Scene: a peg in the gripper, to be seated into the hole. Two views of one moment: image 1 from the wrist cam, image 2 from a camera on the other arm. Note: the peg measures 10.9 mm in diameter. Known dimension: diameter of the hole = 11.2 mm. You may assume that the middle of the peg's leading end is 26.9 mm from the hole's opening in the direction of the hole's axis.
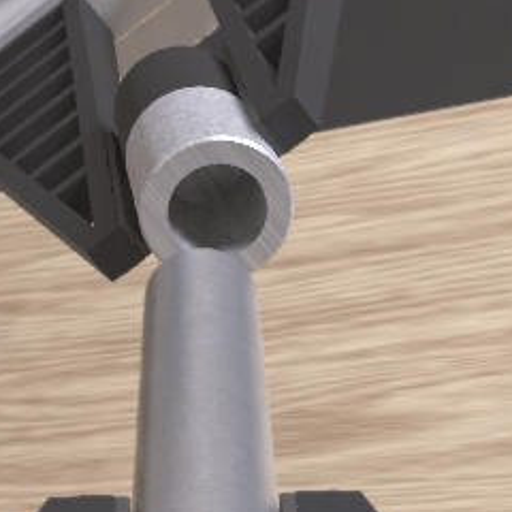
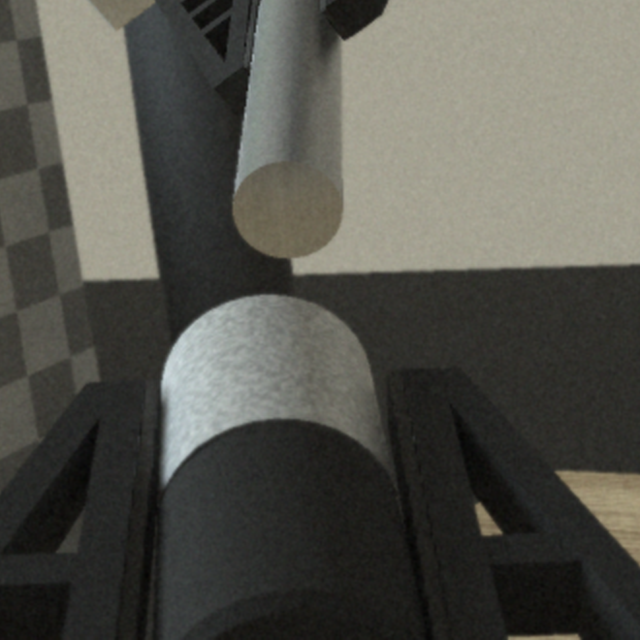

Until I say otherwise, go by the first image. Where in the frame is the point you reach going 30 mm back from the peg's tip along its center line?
(204, 451)

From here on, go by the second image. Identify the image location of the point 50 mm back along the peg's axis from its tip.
(299, 26)

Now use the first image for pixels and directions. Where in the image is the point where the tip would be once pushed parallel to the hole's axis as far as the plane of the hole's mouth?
(171, 203)

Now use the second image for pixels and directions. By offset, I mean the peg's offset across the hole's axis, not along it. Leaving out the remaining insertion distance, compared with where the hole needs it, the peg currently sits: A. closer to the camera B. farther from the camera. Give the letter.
A

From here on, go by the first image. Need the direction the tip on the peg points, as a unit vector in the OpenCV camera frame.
[-0.03, -0.37, 0.93]

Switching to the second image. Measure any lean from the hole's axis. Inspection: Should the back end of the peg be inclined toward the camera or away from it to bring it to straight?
The back end should be inclined 3.8° away from the camera.

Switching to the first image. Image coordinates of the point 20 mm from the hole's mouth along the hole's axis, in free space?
(243, 281)

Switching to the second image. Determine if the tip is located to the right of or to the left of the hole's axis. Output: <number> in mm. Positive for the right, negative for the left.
3.6

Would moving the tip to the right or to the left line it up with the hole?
left

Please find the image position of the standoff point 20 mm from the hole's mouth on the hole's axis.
(257, 279)

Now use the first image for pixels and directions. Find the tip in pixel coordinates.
(201, 301)

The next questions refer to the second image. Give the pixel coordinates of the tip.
(287, 210)

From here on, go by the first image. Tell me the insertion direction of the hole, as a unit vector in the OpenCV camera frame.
[-0.14, -0.37, 0.92]

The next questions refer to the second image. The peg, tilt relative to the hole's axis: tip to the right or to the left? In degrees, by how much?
left, 5.3 degrees

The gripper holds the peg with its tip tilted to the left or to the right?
The tip is tilted to the left.

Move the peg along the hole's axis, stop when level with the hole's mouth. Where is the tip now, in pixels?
(306, 341)

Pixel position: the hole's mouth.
(266, 386)

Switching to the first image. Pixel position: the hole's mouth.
(217, 211)
